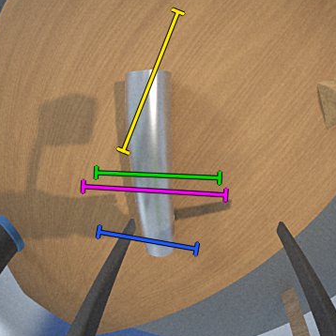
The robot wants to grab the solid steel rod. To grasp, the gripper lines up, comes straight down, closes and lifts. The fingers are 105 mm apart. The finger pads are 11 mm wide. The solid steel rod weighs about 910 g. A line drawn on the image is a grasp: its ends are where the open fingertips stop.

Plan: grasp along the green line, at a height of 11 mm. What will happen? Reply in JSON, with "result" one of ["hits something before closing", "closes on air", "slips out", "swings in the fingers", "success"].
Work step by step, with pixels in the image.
Open fingertips: (96, 172) and (219, 177)
Way in: clear.
The fingers overlap it by 20 mm from their tips.
Width at the pads: 31 mm
Once gripped, the pads press on it head-on.
Weight: about 910 g
Center of mass: (152, 177), 1 mm horizontally from the middle of where it's gripped
The pads can hold that.
Answer: {"result": "success"}
